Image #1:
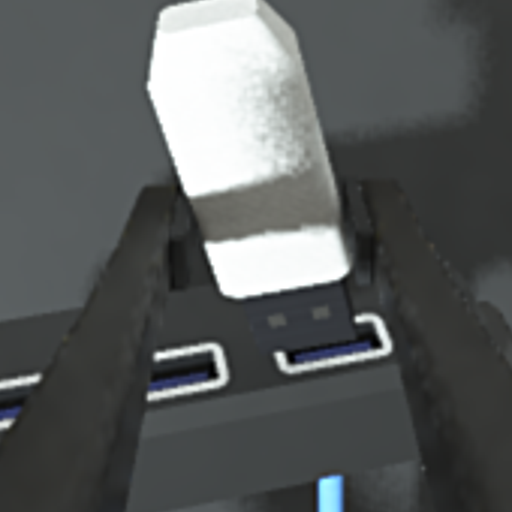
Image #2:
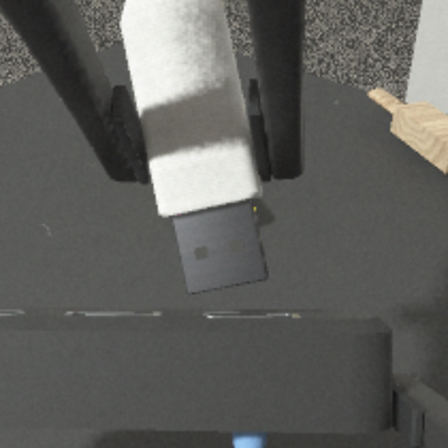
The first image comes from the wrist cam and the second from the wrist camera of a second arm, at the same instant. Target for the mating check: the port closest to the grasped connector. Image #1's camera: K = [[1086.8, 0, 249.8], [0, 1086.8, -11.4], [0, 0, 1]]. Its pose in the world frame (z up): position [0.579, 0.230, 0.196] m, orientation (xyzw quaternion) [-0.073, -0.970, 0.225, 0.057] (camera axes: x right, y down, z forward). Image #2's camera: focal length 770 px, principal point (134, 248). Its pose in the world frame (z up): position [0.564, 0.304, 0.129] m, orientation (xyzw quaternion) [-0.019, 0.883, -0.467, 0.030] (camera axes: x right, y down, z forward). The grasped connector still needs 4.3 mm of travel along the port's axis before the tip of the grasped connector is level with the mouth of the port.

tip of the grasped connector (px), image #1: (308, 334)
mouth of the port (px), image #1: (331, 342)
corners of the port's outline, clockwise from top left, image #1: (278, 337), (372, 319), (384, 348), (287, 367)
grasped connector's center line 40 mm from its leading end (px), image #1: (226, 73)
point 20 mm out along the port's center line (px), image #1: (332, 220)
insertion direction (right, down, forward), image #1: [0.03, 0.87, 0.49]
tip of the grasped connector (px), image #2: (228, 286)
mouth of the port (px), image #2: (250, 315)
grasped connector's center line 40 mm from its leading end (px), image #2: (174, 25)
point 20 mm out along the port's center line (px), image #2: (251, 182)
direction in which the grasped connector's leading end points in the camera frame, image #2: [0.20, 0.98, -0.03]
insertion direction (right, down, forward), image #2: [-0.01, 1.00, -0.01]
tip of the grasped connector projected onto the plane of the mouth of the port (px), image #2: (228, 315)
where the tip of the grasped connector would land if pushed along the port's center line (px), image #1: (308, 359)
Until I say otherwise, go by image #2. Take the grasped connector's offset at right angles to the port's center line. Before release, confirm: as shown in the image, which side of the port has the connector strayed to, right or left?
Left
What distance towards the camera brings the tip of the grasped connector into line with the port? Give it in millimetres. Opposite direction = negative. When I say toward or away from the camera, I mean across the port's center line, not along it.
-2.2
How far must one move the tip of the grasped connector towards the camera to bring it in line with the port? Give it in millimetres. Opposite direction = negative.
-2.2
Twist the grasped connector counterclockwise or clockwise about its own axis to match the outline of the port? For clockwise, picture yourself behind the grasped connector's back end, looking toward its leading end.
counterclockwise
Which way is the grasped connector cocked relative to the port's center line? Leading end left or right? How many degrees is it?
right, 12°
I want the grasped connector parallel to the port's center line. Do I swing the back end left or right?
right
